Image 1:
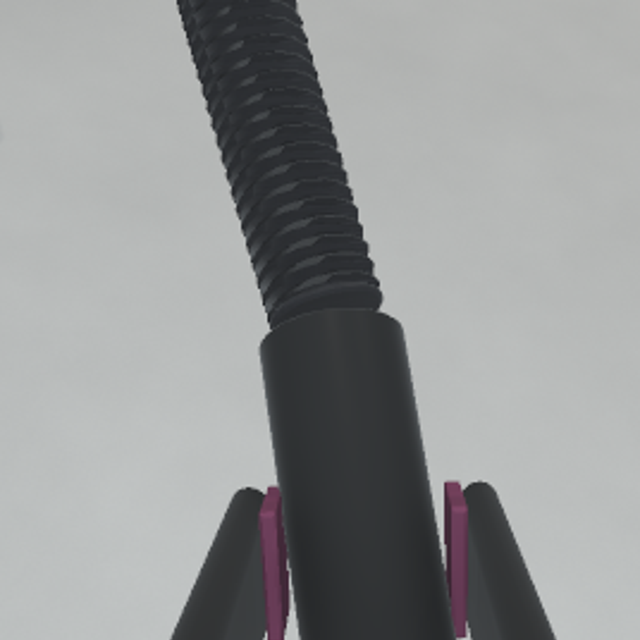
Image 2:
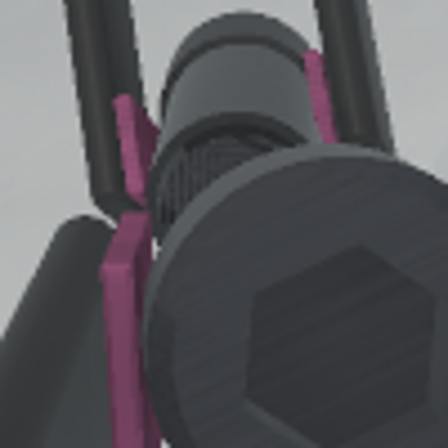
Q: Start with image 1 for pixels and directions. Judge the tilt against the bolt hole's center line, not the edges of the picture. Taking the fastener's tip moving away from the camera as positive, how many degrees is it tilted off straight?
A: 5°
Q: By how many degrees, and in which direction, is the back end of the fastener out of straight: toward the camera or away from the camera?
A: 5°, toward the camera
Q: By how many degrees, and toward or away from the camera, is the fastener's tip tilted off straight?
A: 5 degrees, away from the camera.
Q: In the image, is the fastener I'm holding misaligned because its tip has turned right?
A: Yes
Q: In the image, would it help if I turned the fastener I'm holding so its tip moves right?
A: No
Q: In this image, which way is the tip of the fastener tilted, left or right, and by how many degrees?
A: Right, 7 degrees
